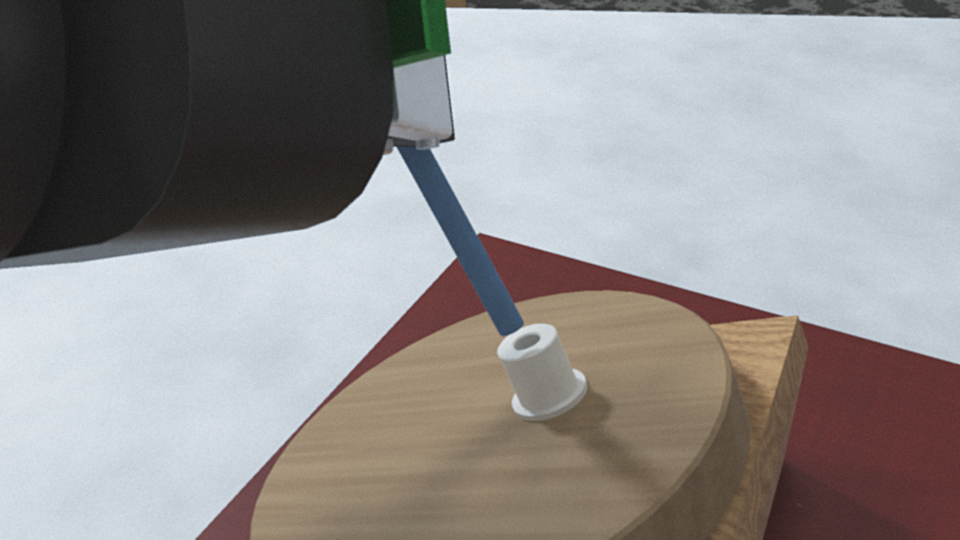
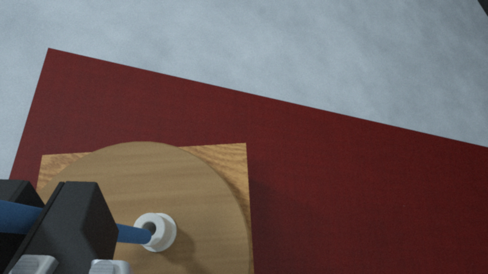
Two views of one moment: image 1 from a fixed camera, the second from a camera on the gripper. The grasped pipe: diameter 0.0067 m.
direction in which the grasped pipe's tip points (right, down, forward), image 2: [0.10, 0.35, 0.93]
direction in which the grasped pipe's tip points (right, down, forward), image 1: [0.45, 0.82, 0.35]
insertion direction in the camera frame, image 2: [0.02, 0.36, 0.93]
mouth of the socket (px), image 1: (526, 340)
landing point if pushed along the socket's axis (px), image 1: (521, 350)

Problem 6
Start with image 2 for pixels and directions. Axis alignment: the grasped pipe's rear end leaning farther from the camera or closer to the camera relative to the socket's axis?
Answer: farther

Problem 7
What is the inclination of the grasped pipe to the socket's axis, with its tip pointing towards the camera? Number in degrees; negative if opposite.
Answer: 4.7
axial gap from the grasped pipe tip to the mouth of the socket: 0.007 m
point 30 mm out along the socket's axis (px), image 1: (481, 236)
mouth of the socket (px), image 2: (148, 229)
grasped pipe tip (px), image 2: (144, 236)
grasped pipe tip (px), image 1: (511, 328)
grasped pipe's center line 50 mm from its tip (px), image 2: (80, 227)
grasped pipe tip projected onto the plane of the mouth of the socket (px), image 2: (148, 237)

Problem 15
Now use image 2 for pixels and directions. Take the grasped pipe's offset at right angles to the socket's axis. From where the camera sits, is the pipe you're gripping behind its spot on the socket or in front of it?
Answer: In front

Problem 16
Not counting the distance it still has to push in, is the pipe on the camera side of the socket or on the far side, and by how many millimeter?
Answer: On the camera side, 1 mm.
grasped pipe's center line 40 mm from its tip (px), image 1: (434, 187)
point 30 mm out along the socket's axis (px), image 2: (126, 222)

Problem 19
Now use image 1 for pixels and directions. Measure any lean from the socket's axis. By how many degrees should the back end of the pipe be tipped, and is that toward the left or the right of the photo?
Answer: 4.6°, toward the right.

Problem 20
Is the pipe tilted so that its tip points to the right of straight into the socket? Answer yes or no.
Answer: yes

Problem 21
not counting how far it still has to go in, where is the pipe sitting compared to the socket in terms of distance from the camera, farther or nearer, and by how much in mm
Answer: nearer, 3 mm

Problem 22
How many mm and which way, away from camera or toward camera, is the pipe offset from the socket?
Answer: 3 mm toward the camera.
